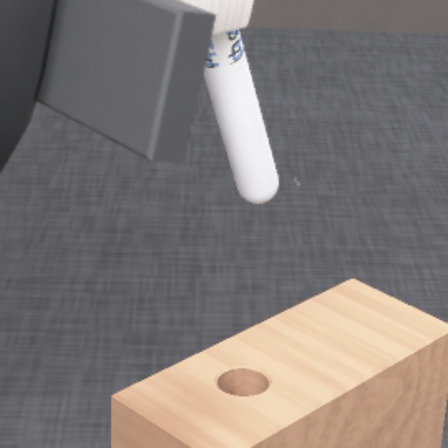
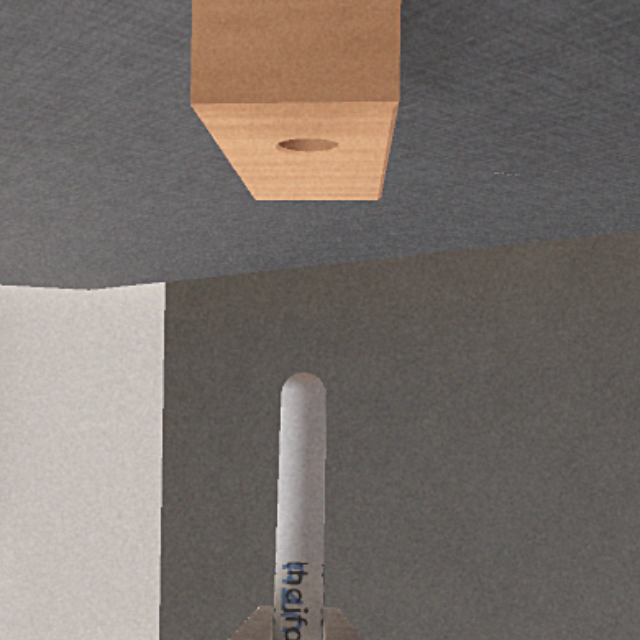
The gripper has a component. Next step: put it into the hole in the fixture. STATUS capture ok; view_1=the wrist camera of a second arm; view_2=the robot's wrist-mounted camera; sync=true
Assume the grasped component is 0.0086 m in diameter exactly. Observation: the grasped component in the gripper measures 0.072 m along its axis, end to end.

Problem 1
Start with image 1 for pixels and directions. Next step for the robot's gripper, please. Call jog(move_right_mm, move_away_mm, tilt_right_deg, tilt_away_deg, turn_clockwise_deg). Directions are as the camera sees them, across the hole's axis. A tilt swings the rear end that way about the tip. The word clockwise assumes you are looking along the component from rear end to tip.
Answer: jog(-2.2, -1.9, 15, 14, 0)
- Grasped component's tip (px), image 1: (262, 198)
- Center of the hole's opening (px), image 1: (243, 380)
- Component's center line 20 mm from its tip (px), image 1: (240, 121)
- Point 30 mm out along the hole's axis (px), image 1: (248, 260)
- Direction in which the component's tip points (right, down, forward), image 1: [0.18, 0.75, 0.64]
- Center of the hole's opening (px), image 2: (308, 147)
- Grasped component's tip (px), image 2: (304, 374)
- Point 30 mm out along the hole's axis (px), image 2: (305, 303)
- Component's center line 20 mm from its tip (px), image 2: (301, 476)
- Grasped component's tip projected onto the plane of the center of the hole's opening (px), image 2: (307, 151)
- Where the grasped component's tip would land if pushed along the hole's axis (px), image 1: (253, 375)
